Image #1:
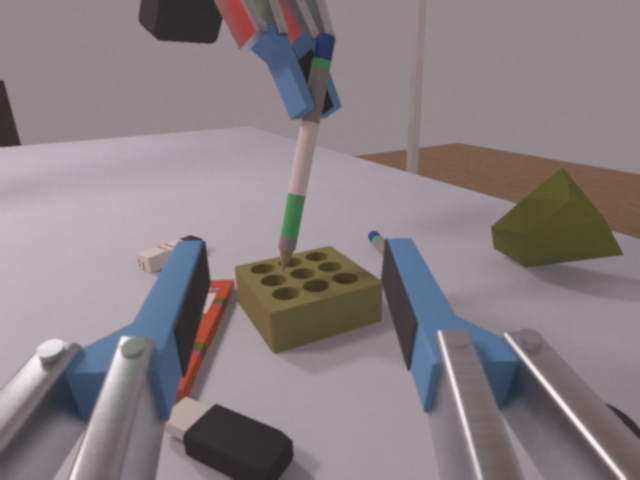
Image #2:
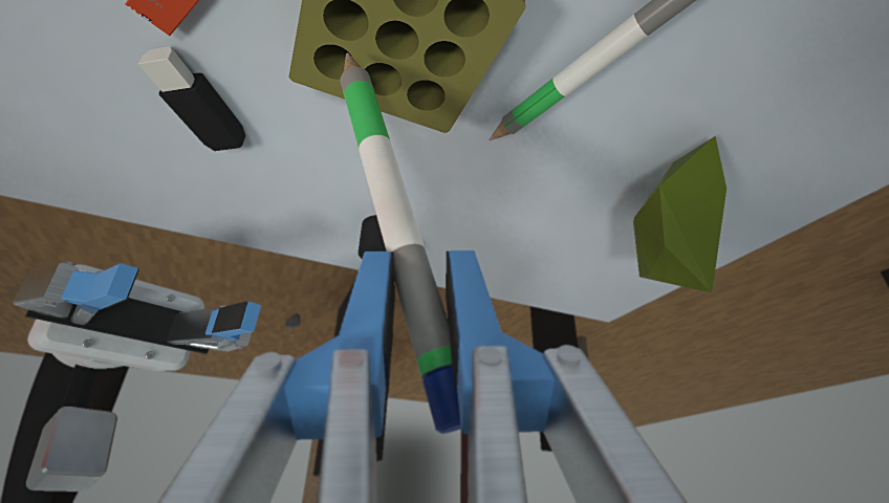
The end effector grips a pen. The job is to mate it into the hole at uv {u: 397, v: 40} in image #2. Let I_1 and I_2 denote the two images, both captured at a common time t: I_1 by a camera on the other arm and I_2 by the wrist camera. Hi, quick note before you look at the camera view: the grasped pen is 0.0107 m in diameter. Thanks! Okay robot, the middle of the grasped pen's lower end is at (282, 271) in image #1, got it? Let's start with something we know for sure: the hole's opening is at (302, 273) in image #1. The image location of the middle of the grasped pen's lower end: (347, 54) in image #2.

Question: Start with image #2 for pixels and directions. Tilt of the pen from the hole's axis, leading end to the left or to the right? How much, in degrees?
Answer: 18° left
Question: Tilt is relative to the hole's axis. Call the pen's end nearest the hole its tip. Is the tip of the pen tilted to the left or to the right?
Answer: The tip is tilted to the left.
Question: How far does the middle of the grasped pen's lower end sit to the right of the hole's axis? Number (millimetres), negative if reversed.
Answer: -17.2
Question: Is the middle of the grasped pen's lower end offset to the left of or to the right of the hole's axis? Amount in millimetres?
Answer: 17.2 mm left
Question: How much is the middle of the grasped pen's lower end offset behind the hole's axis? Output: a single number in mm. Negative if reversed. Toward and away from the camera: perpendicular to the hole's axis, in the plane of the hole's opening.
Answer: 5.0
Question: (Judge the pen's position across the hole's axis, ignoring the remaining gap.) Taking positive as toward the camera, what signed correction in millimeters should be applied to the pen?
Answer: +5.0 mm
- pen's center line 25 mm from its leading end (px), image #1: (290, 230)
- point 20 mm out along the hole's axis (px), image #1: (301, 244)
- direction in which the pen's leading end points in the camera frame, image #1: [-0.19, 0.97, 0.14]
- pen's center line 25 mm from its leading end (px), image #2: (361, 100)
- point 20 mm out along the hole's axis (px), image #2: (392, 75)
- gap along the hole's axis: 8.3 mm
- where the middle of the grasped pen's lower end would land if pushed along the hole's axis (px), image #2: (350, 40)
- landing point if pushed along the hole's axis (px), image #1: (283, 283)
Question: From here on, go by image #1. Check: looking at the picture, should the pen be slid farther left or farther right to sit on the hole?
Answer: Farther right
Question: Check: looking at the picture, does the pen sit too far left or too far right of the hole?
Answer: Too far left
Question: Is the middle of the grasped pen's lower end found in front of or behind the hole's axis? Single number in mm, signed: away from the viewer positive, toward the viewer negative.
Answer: -12.9
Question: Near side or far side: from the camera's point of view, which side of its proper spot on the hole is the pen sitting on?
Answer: Near side
